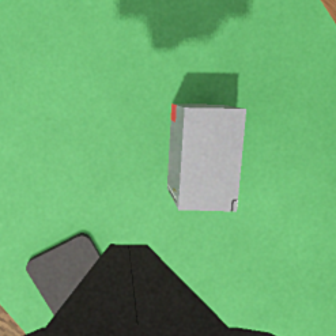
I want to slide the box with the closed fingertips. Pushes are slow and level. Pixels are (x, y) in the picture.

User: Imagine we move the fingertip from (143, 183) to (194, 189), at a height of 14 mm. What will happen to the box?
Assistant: It slides, and turns counterclockwise by about 40° (seen from above).
